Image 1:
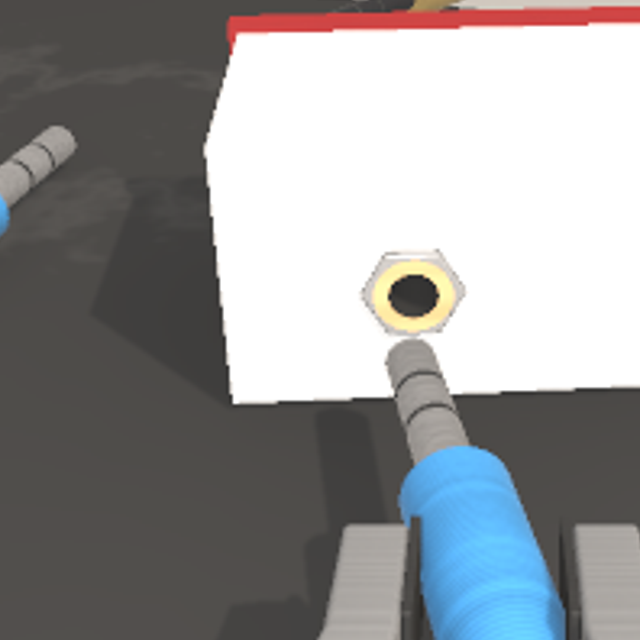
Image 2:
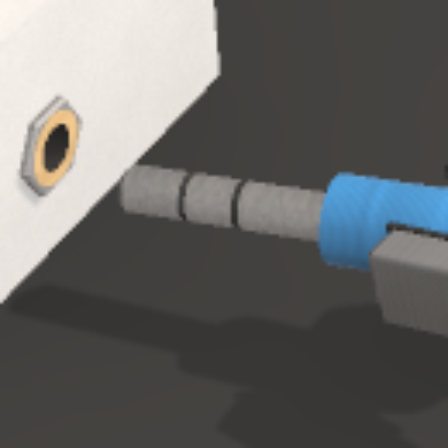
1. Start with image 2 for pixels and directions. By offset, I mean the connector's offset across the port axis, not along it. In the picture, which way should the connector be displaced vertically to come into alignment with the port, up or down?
Up
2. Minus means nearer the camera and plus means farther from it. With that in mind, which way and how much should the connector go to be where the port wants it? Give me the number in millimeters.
-1 mm
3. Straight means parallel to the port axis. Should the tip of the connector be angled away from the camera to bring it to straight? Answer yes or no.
yes
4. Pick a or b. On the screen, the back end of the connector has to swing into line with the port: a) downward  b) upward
a
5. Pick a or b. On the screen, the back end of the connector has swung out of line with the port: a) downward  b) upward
b
